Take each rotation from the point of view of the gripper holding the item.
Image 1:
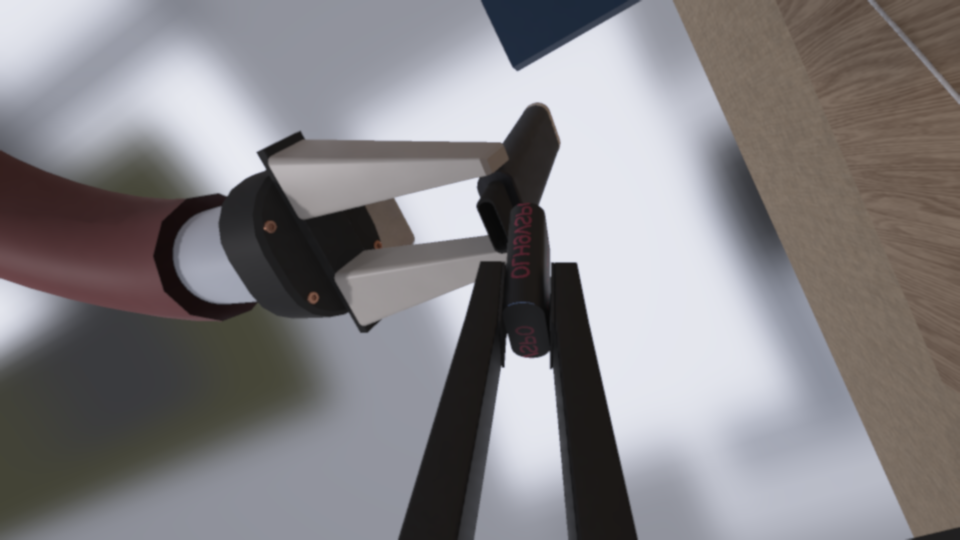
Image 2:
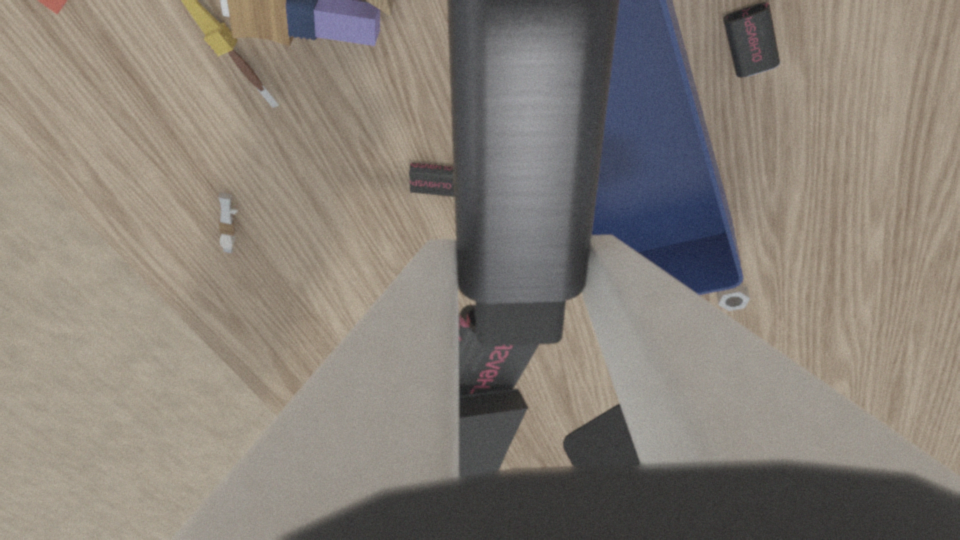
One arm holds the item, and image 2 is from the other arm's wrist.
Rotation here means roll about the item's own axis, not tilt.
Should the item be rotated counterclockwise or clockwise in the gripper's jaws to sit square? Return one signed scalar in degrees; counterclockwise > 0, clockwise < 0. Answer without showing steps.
-7
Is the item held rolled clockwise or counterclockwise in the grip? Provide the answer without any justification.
Counterclockwise
